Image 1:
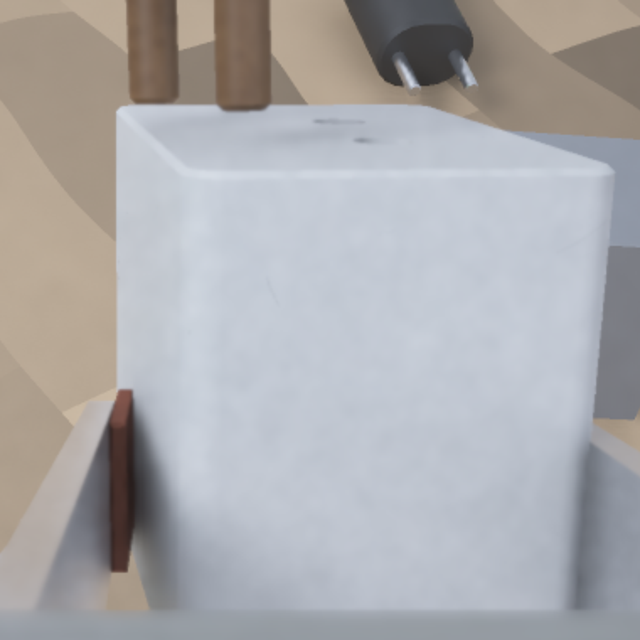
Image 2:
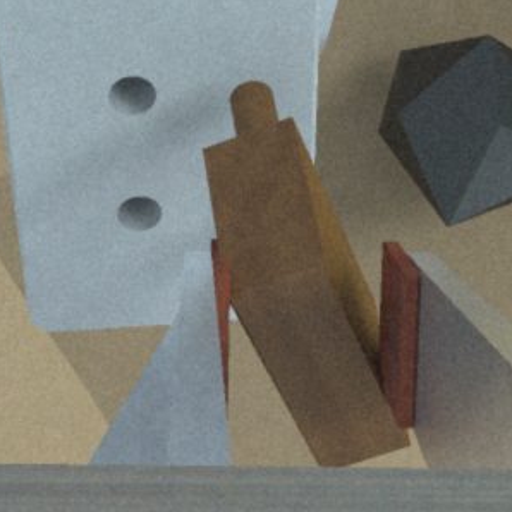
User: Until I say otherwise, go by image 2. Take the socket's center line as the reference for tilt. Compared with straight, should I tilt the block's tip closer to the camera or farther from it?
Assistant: Farther from the camera.
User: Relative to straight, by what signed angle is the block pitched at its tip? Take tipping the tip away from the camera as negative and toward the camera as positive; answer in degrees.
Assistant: +2°
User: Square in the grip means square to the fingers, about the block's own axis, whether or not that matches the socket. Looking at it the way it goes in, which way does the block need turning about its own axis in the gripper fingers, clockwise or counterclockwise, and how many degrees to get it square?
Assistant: 22° clockwise
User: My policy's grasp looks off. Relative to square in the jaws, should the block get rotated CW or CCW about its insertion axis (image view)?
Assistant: CW
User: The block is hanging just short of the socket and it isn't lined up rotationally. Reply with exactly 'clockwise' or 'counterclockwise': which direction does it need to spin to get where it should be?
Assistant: clockwise
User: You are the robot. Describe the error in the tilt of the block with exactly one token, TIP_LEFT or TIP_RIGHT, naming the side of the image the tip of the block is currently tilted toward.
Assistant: TIP_LEFT
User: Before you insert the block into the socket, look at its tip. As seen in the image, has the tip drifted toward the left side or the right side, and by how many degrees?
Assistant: The left side, 2 degrees
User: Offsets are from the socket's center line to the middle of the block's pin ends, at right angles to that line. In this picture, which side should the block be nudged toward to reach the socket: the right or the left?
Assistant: It should be nudged toward the left.
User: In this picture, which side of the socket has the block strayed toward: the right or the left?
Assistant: It has strayed toward the right.
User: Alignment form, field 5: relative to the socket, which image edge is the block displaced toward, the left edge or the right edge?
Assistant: Right edge
